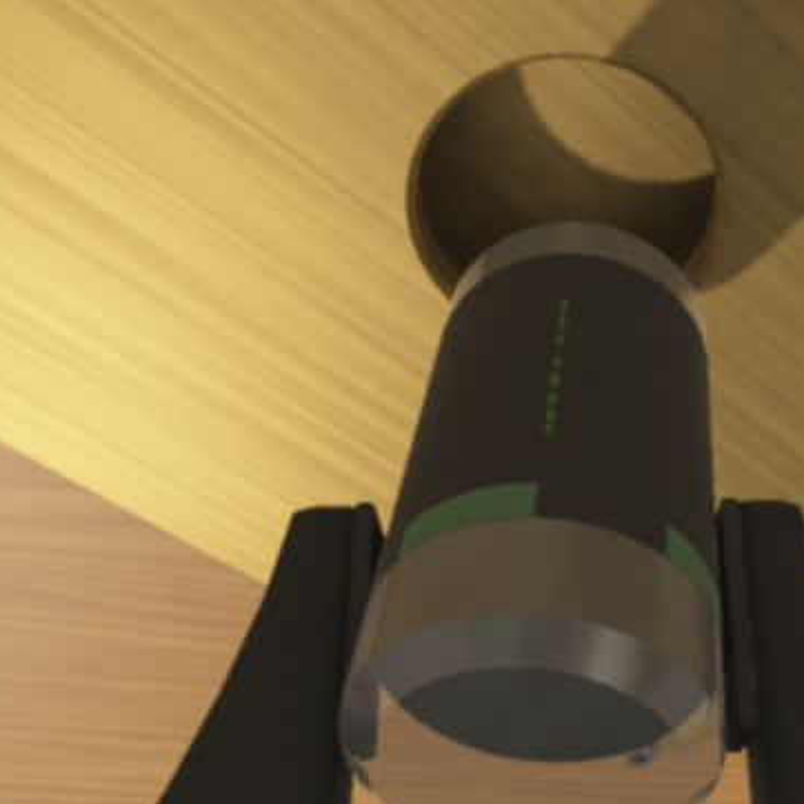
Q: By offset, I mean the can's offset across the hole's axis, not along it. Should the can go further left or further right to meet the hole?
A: left
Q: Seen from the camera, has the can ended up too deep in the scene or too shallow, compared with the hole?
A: Too deep
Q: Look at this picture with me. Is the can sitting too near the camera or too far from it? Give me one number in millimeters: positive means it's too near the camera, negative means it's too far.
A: -7 mm
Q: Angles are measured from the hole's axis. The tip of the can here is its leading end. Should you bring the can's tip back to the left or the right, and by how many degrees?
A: The left, 3°
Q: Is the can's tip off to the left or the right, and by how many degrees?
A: The right, 3°
